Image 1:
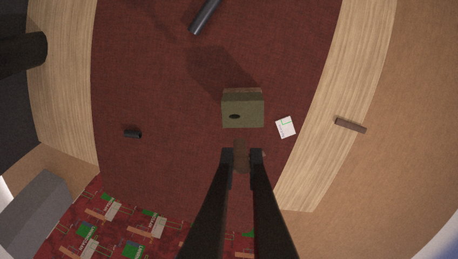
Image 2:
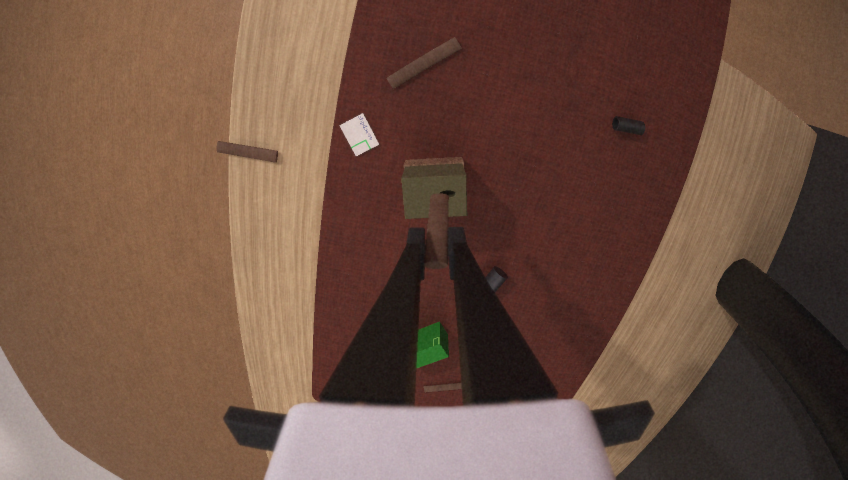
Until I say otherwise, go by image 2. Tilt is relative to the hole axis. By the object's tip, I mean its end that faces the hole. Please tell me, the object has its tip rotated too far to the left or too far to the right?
Too far to the right.

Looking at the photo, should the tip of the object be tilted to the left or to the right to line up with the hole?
To the left.

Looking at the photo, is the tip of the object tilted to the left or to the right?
To the right.

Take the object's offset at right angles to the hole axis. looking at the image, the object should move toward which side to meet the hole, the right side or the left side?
the right side

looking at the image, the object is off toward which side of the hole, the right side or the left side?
the left side

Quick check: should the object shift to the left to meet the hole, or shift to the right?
It should shift to the right.

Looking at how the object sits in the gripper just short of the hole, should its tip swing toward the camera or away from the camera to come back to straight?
Its tip should swing 11° away from the camera.

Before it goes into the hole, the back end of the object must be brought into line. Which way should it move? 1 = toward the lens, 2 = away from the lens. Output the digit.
1

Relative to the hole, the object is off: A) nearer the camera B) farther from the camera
A
